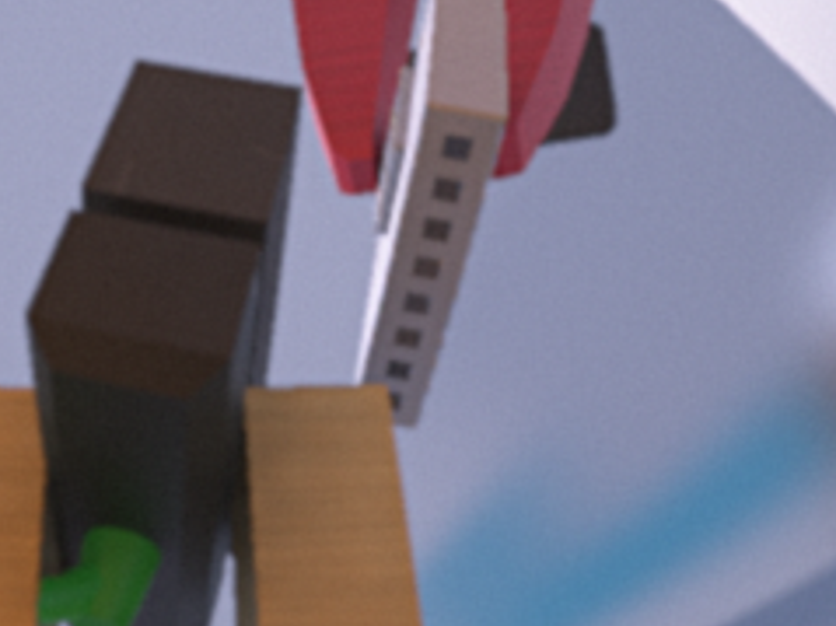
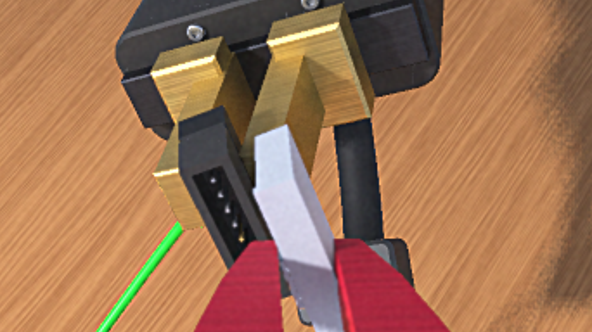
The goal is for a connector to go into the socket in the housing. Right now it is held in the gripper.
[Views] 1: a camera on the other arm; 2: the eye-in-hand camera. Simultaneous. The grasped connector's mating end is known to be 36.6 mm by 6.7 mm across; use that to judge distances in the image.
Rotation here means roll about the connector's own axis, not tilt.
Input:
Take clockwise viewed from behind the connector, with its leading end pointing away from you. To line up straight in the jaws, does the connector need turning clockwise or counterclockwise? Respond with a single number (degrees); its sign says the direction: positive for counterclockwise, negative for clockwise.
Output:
-21
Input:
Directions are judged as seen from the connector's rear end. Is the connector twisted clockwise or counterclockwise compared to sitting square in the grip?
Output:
counterclockwise
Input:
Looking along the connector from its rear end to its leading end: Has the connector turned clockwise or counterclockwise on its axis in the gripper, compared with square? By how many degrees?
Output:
counterclockwise, 21 degrees
